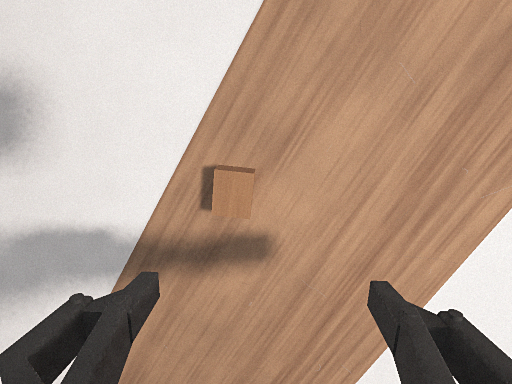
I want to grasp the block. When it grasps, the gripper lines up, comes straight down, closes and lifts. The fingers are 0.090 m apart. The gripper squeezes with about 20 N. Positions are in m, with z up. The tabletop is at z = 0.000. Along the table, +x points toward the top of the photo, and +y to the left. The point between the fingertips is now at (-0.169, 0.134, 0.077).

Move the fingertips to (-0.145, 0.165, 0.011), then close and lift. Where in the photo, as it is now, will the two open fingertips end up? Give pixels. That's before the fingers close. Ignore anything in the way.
(145, 191) and (288, 195)

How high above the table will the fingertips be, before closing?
0.011 m

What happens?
It's held firmly, and lifts cleanly.
